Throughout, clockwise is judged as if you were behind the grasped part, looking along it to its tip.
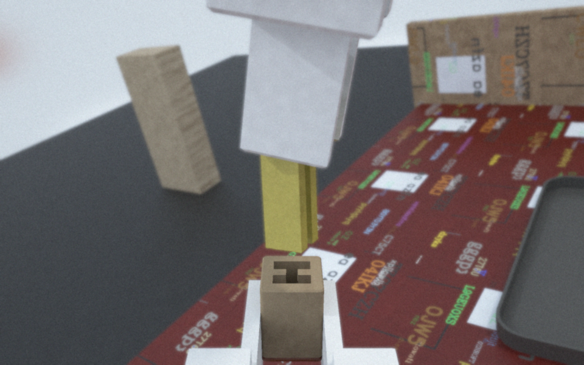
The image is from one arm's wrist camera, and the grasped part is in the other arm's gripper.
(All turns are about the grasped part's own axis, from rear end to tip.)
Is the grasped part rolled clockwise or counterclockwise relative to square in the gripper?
Clockwise
